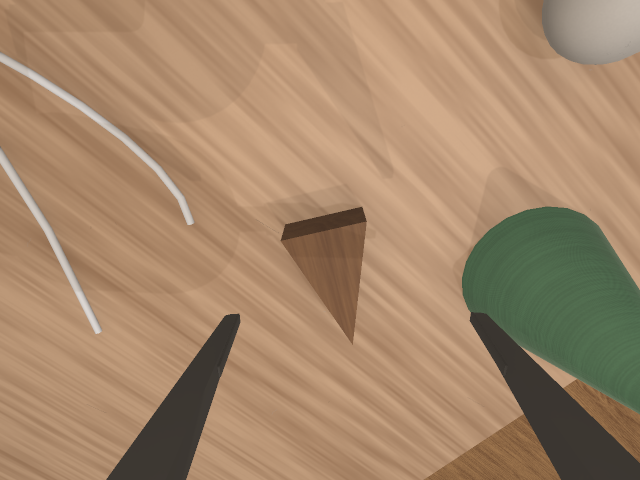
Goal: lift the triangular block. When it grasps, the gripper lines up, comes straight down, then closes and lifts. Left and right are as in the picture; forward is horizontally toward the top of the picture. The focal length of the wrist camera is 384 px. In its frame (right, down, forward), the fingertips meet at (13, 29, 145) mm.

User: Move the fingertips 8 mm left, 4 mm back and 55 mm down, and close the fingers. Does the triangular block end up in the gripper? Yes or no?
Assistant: Yes
